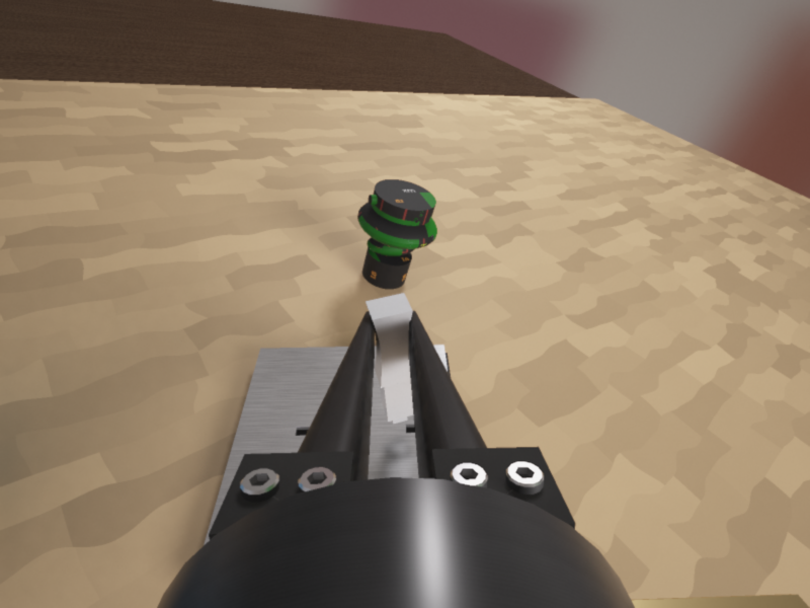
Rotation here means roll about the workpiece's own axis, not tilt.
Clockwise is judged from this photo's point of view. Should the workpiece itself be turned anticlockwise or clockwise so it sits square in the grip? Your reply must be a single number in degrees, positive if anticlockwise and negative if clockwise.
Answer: -15
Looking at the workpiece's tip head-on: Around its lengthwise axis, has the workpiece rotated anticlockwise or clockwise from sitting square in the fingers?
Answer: Clockwise
